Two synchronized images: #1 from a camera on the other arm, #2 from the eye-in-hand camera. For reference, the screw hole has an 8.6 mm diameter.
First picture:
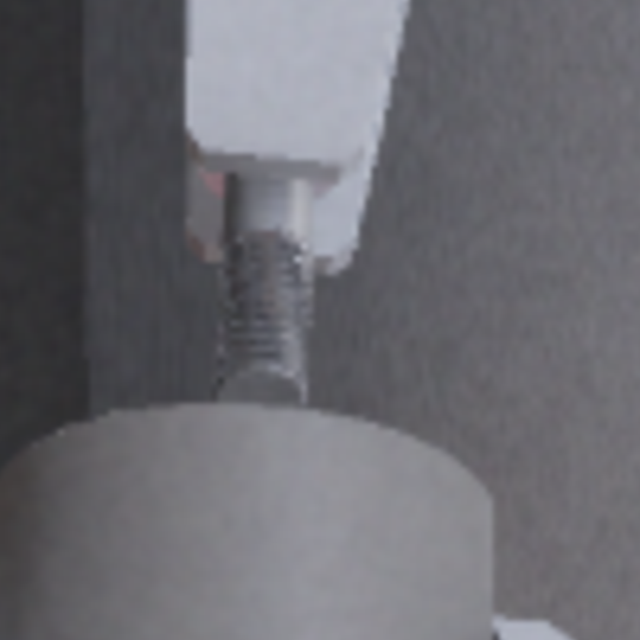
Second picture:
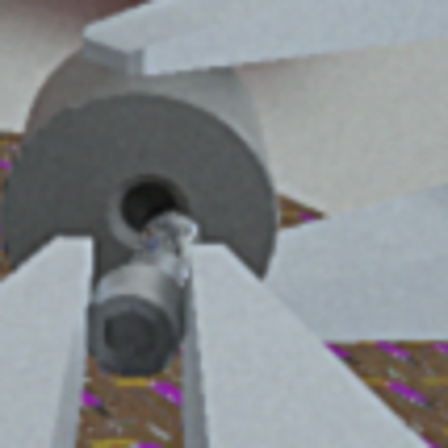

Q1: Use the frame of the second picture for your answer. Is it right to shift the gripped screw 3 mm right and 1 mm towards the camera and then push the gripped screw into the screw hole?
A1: No. That move goes the wrong way. Swing the gripped screw's back end 9° right, pivoting on its tip. Shift the gripped screw 3 mm left and 1 mm towards the camera. Then guide it straight in.
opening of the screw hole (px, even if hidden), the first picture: [264, 504]
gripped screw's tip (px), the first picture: [261, 398]
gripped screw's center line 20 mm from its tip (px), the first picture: [267, 209]
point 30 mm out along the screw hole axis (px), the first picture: [277, 189]
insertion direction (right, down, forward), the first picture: [-0.06, 0.93, -0.36]
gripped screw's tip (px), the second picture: [171, 238]
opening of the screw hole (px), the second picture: [148, 212]
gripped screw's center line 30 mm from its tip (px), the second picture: [133, 326]
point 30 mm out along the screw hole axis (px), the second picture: [145, 295]
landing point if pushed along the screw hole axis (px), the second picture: [171, 218]
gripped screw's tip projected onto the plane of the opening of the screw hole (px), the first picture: [257, 487]
